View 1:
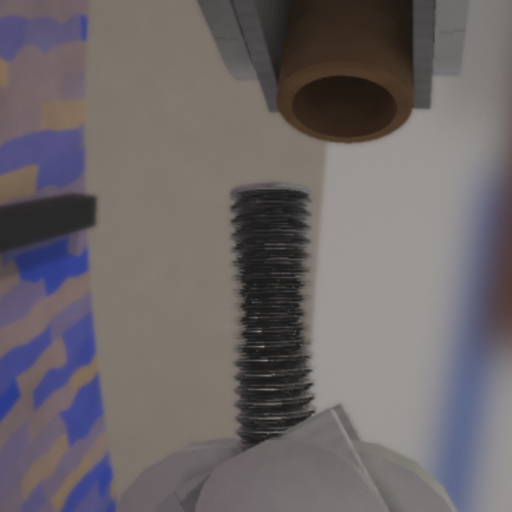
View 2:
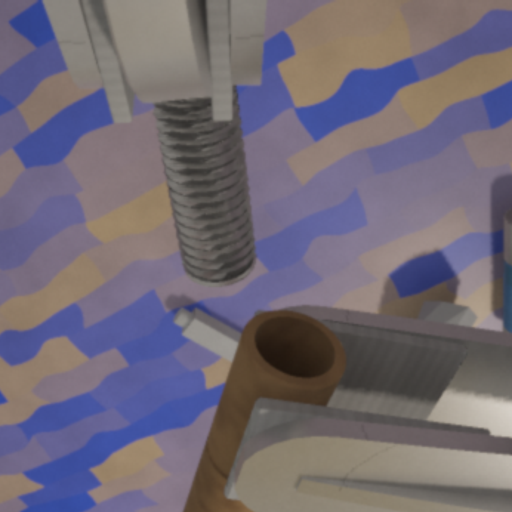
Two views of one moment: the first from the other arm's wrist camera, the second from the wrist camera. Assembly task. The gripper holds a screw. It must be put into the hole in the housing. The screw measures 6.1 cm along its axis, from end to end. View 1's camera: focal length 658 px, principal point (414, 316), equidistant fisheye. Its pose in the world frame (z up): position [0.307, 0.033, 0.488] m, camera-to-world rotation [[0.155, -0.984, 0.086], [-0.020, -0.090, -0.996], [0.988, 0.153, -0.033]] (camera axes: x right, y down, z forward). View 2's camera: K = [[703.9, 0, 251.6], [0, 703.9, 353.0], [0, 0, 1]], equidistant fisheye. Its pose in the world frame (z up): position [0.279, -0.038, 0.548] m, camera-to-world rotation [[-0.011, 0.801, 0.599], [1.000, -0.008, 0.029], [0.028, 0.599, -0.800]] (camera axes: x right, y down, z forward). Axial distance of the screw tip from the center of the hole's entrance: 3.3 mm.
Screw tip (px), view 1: (270, 189)
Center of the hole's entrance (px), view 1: (344, 108)
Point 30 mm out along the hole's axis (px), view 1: (330, 400)
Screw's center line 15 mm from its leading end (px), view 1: (272, 318)
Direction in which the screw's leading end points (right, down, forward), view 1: [-0.02, -1.00, -0.01]
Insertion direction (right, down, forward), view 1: [0.00, -0.95, 0.31]
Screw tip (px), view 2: (220, 264)
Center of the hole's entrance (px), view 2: (295, 346)
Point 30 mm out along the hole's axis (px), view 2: (377, 146)
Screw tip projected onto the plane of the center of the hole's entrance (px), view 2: (214, 283)
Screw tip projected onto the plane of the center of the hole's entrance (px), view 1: (273, 165)
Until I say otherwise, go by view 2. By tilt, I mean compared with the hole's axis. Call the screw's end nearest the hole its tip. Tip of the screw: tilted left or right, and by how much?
Right by 18°
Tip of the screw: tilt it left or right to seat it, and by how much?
Left by 18°
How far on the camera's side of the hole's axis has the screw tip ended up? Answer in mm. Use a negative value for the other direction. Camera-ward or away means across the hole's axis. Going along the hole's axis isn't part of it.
-7
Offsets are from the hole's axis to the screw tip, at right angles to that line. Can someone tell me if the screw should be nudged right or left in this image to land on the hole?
It should be nudged right.
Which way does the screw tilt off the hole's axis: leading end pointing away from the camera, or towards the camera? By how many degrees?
6° away
